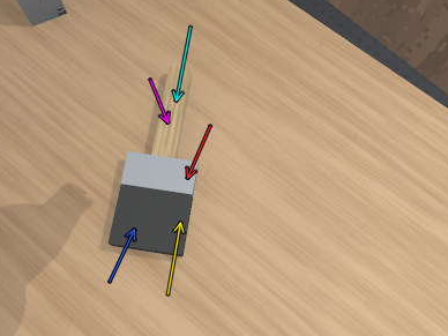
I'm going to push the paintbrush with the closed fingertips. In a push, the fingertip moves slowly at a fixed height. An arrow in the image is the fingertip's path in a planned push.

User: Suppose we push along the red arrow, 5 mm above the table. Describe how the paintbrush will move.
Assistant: It slides, and turns clockwise by about 15° (seen from above).
